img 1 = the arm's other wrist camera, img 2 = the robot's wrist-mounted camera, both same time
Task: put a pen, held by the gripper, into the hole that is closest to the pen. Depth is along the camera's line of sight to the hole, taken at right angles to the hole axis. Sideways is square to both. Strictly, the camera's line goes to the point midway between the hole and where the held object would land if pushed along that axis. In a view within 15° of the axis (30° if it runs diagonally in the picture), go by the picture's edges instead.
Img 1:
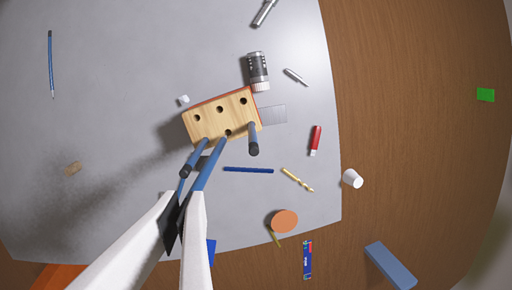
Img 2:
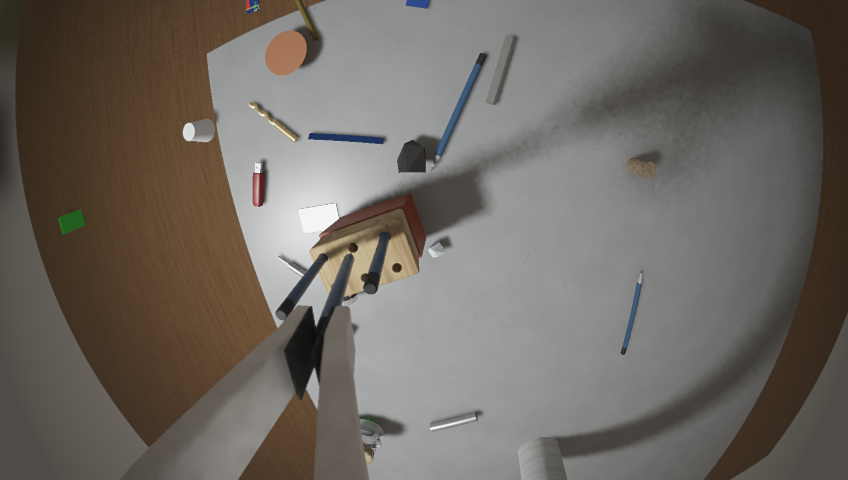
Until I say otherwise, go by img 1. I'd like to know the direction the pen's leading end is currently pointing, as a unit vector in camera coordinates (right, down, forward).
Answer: [0.07, -0.37, 0.93]
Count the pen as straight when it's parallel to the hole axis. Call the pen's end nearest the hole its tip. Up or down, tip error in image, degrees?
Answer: Up 5°
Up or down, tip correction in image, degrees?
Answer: Down 5°
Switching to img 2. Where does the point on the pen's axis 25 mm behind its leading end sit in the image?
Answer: [348, 261]
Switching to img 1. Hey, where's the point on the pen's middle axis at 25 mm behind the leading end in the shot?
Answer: [221, 143]
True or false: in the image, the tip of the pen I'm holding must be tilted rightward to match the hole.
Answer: False
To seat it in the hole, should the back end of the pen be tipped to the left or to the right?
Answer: right
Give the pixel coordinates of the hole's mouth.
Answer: [227, 132]
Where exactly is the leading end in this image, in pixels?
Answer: [226, 134]
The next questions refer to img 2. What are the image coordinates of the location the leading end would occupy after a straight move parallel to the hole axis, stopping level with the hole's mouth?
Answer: [353, 248]
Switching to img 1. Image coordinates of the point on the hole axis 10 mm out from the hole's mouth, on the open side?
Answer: [227, 134]
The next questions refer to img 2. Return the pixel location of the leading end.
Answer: [351, 253]
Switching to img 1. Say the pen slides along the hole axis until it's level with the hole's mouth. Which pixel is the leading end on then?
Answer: [227, 132]
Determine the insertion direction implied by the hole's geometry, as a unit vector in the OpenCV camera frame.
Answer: [-0.03, -0.29, 0.96]
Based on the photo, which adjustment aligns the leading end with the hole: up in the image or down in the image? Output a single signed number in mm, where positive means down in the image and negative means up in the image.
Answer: 0.5
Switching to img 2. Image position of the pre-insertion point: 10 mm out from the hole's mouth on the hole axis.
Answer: [350, 251]
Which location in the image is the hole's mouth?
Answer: [353, 247]
